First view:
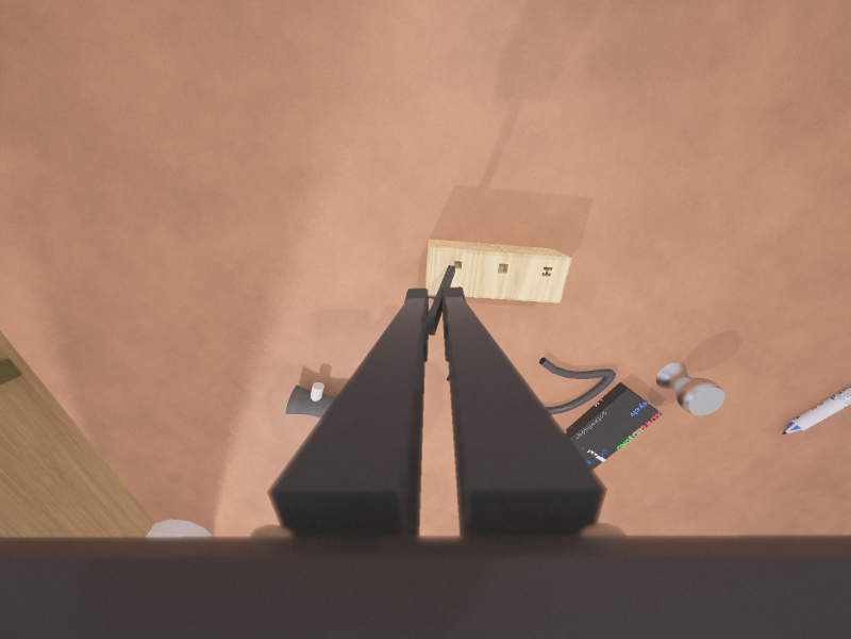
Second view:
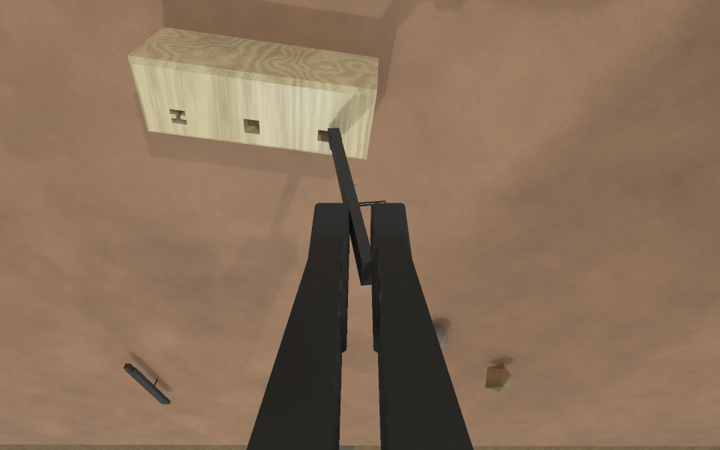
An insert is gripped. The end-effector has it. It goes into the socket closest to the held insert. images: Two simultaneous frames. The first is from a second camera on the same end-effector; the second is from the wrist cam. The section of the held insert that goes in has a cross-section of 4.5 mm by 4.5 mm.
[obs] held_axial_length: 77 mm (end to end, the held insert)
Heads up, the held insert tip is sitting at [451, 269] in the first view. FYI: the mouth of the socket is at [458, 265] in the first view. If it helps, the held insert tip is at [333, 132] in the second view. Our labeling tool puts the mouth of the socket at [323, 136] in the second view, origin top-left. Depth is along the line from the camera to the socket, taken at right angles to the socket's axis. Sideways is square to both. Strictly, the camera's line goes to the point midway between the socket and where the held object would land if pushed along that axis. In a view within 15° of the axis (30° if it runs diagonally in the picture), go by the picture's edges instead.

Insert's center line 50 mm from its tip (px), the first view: [440, 300]
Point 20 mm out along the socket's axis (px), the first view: [462, 273]
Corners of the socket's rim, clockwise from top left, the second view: [318, 130], [330, 131], [329, 142], [317, 140]
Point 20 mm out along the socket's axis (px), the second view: [317, 164]
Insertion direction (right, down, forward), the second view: [0.05, -0.68, 0.73]
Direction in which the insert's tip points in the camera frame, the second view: [-0.16, -0.64, 0.75]
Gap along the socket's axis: 0.8 mm
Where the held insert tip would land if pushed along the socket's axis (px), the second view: [333, 131]
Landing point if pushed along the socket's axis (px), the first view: [451, 268]
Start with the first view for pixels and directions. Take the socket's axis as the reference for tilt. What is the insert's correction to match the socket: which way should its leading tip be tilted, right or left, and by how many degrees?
Left, 12 degrees
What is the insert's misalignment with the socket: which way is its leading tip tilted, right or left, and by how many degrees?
Right, 12 degrees
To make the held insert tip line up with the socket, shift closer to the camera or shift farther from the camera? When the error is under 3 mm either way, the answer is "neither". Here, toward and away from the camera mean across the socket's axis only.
neither
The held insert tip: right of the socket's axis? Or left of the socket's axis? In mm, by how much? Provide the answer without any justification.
Left, 4.5 mm
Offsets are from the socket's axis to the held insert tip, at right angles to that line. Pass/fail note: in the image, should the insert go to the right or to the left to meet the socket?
To the right
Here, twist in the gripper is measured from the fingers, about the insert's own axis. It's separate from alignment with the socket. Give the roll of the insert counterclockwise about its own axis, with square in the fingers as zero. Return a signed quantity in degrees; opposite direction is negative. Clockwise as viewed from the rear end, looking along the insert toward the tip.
-2
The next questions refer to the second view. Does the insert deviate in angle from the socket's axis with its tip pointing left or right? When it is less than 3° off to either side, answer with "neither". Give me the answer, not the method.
Left
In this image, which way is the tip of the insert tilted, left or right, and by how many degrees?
Left, 11 degrees
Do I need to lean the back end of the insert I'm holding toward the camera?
No.
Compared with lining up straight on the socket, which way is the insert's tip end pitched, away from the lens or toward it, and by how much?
Away from the lens, 6°
